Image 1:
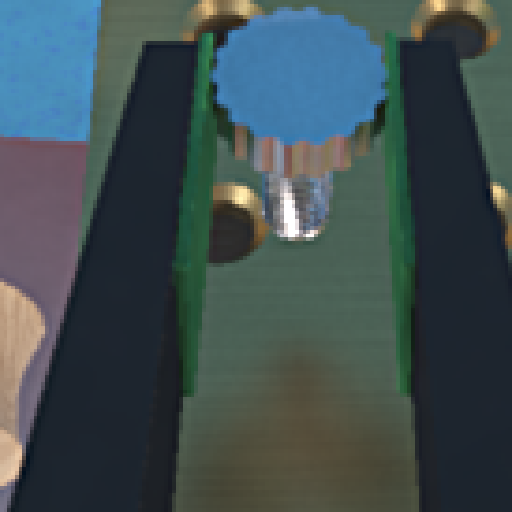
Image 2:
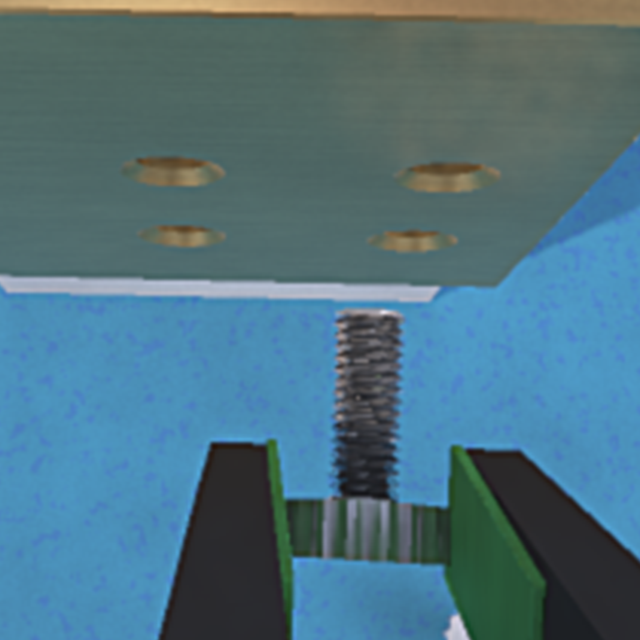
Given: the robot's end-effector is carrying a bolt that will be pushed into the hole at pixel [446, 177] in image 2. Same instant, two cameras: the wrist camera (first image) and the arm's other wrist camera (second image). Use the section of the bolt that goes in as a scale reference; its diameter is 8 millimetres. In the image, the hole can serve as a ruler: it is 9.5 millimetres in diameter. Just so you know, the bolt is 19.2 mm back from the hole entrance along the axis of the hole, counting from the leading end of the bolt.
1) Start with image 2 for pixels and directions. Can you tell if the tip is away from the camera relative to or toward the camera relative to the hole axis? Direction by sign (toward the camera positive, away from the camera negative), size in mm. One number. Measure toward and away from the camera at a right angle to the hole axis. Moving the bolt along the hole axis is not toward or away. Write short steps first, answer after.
Image 2: tip at [370, 314], hole at [446, 177]
Image 1: tip at [296, 212], hole at [220, 223]
Let g be the gap along the axis, d the offset away from image 2's camera, and s the offset to the right in image 2
s ≈ -8.8 mm
In image 2 it looks 15.0 mm out along the axis: 0.96 g + 0.28 d + 0.01 s = 15.0
In image 1 it looks 0.3 mm out along the axis: 0.55 g + 0.84 d - 0.02 s = 0.3
Solving: g = 19.4 mm, d = -12.5 mm
Answer: 12.5

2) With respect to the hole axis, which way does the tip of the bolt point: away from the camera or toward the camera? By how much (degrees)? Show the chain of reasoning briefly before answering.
If it were straight, the bolt would be seen about 80° from end-on
It's seen about 80° from end-on
Its back end leans 80 - 80 = 0°
Answer: 0°

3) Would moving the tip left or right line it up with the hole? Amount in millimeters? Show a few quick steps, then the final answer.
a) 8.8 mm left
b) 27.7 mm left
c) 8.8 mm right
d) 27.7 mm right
Tip at [370, 314], hole at [446, 177]
Gap along the axis ≈ 19.2 mm
Pushed straight in, it lands at [370, 148]
Its miss has a component of 75.6 px left
Scale that way ≈ 8.58 px/mm
Offset = 75.6 / 8.58 = 8.8 mm
Answer: c

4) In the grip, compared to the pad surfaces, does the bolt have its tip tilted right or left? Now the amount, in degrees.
right, 2°

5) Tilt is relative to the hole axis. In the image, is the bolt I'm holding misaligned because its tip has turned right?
Yes
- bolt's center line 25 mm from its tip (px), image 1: [299, 84]
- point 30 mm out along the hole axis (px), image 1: [207, 86]
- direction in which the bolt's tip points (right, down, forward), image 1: [-0.03, 0.65, 0.76]
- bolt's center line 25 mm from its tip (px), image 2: [361, 543]
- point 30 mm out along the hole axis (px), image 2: [448, 424]
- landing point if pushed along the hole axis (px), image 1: [298, 294]

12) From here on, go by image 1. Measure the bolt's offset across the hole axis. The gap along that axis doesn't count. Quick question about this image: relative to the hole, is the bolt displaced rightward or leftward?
It's displaced rightward.

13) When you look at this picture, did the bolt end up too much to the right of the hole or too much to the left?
right
